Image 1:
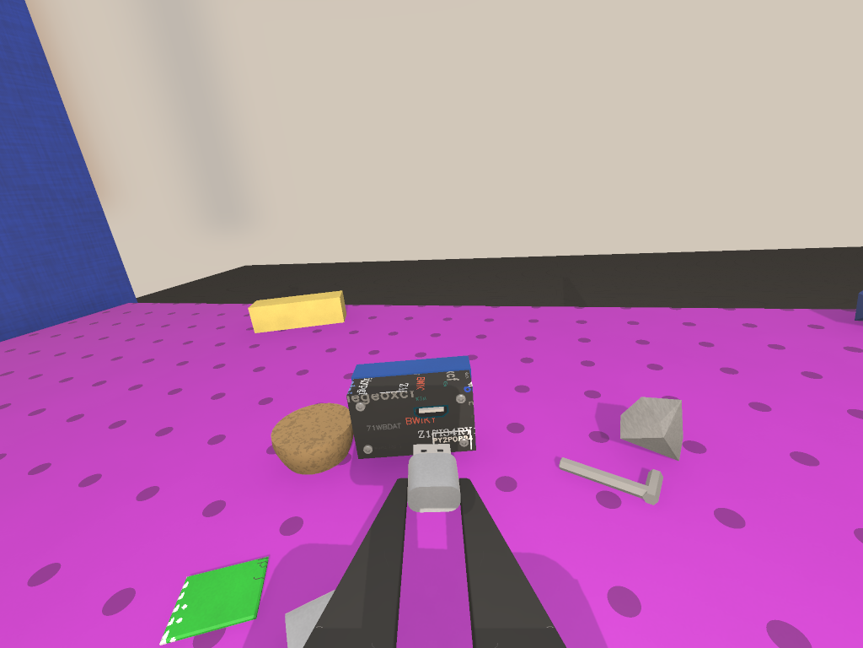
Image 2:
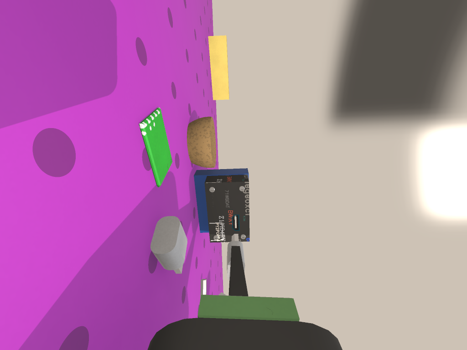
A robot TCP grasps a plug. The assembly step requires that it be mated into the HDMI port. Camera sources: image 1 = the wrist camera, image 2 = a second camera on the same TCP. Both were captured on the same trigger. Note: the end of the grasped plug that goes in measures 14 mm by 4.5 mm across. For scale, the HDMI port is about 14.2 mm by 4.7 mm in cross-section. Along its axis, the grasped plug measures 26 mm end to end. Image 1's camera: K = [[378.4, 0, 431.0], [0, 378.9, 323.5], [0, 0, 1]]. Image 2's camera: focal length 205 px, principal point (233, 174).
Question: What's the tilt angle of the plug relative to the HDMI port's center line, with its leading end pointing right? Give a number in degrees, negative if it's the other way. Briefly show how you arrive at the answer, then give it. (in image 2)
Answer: Leading end at (234, 241)
10 mm back along its center line: (234, 251)
If it were straight, that would be at (234, 251)
The difference has a component of 0.4 px right
At about 1.49 px/mm, that's 0.4 / 1.49 = 0.3 mm
Its tail end leans asin(0.3 / 10) = 2° that way, so its leading end points left
Answer: -2

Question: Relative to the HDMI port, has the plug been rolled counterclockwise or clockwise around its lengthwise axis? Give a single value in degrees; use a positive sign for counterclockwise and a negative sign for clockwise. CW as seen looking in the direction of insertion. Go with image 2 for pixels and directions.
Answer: -5

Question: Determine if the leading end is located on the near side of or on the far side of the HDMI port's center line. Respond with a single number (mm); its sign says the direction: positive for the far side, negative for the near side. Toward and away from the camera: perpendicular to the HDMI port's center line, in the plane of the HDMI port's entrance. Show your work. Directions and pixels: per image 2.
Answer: Image 2: leading end at (234, 241), HDMI port at (235, 222)
Image 1: leading end at (431, 448), HDMI port at (431, 412)
Let g be the gap along the axis, d the offset away from image 2's camera, and s the offset to the right in image 2
s ≈ -1.1 mm
In image 2 it looks 13.1 mm out along the axis: 0.55 g + 0.83 d = 13.1
In image 1 it looks 0.1 mm across the axis (right is positive): 1.0 d - 0.07 s = 0.1
Solving: g = 23.8 mm, d = 0.0 mm
Answer: 0.0

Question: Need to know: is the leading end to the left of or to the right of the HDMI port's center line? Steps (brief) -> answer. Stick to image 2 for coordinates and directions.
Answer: Leading end at (234, 241), HDMI port at (235, 222)
Gap along the axis ≈ 23.6 mm
Pushed straight in, it lands at (234, 222)
Its miss has a component of 1.3 px left
Scale that way ≈ 1.21 px/mm
Offset = 1.3 / 1.21 = 1.1 mm
Answer: Left
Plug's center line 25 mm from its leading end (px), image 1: (434, 496)
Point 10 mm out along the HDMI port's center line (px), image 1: (431, 425)
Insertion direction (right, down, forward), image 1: [0.00, -0.35, 0.94]
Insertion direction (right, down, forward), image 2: [0.00, -0.35, 0.94]
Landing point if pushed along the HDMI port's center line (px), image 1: (431, 414)

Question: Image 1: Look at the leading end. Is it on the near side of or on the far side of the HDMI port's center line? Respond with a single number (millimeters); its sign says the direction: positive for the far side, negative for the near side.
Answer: 1.1
